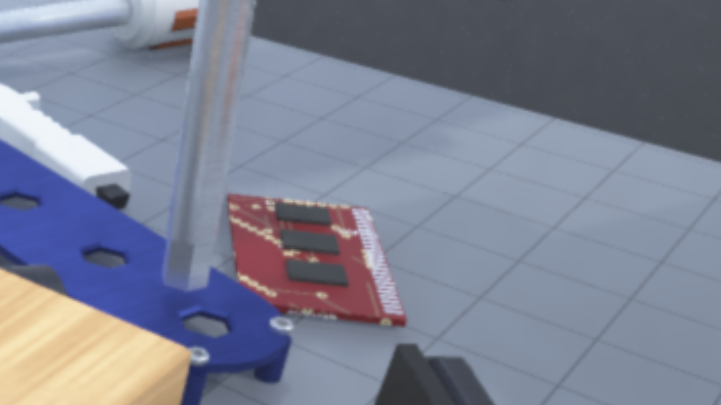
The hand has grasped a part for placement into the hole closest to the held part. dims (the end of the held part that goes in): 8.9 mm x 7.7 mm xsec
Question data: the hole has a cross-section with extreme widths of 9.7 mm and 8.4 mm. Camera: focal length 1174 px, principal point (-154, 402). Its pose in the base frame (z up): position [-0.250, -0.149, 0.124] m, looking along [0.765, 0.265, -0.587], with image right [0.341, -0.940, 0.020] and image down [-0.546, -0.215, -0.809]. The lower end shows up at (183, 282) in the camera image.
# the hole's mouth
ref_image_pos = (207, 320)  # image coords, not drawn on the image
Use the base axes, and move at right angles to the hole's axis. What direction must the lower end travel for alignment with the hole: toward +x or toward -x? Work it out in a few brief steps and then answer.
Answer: Move to the right ≈ 5.6 mm, along [0.00, -1.00, 0.00]
Move away from the viewer ≈ -5.9 mm, along [1.00, 0.00, 0.00]
x: 5.6 × 0.0 + -5.9 × 1.0 = -5.9 mm
Final answer: -x
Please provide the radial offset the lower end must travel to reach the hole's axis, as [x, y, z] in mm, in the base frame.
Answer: [-5.9, -5.6, 0.0]
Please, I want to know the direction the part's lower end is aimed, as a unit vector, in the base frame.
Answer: [-0.04, -0.05, -1.00]
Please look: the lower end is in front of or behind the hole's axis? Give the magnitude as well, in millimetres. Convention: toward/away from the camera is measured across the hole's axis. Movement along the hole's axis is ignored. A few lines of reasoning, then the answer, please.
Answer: Lower end at (183, 282), hole at (207, 320)
Gap along the axis ≈ 3.7 mm
Pushed straight in, it lands at (180, 299)
Its miss has a component of 15.8 px away from the viewer
Scale that way ≈ 2.67 px/mm
Offset = 15.8 / 2.67 = 5.9 mm
Final answer: 5.9 mm behind
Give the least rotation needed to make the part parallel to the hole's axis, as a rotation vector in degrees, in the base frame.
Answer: [3, -2, 0]
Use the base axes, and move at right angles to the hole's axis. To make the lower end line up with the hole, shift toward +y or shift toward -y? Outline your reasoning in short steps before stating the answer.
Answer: Move to the right ≈ 5.6 mm, along [0.00, -1.00, 0.00]
Move away from the viewer ≈ -5.9 mm, along [1.00, 0.00, 0.00]
y: 5.6 × -1.0 + -5.9 × 0.0 = -5.6 mm
Final answer: -y
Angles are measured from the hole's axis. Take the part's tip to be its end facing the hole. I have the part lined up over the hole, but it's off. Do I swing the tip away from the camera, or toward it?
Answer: Away from the camera.
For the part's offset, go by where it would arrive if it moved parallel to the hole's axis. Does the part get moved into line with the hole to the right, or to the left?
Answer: right
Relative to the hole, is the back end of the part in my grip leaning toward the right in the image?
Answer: No
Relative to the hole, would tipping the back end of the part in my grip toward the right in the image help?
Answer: Yes
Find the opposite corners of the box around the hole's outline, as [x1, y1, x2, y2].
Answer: [182, 307, 232, 334]
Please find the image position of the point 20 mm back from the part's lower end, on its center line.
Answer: (199, 182)
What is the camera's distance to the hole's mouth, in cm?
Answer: 22.7 cm
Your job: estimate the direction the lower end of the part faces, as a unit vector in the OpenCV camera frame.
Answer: [0.02, 0.84, 0.54]
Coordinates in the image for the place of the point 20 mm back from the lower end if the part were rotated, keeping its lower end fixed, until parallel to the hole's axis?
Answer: (204, 185)
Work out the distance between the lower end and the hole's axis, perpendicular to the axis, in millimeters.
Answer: 8.1
